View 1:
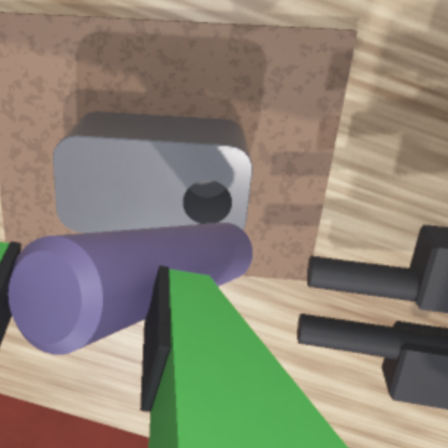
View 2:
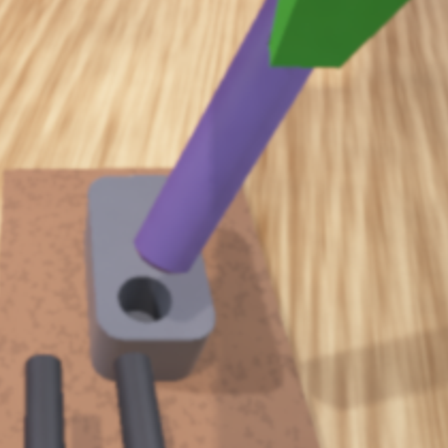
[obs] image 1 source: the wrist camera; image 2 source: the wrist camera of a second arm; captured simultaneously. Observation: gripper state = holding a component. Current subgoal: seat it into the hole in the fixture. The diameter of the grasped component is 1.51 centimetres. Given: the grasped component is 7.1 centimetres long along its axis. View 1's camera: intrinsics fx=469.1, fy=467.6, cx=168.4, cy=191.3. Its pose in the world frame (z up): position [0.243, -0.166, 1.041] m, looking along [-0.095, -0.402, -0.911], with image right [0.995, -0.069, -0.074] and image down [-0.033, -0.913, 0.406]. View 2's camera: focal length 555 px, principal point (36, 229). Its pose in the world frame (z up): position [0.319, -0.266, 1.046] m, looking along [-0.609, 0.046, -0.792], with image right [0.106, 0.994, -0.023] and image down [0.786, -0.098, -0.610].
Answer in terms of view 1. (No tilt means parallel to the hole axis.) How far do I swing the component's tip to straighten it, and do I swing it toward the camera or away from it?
27°, toward the camera
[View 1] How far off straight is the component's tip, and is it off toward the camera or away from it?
27°, away from the camera
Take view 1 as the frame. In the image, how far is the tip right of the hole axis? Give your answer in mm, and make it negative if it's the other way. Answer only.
5
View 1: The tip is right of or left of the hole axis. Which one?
Right
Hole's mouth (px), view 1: (207, 202)
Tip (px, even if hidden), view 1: (226, 250)
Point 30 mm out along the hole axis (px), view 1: (207, 253)
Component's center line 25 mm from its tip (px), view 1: (189, 260)
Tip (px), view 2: (158, 259)
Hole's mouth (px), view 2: (144, 298)
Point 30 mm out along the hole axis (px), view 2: (161, 235)
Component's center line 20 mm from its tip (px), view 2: (199, 189)
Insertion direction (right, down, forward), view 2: [0.02, 0.61, 0.79]
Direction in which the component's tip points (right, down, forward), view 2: [-0.37, 0.82, 0.44]
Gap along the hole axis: 27 mm
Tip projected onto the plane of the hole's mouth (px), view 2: (144, 314)
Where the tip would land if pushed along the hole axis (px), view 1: (223, 206)
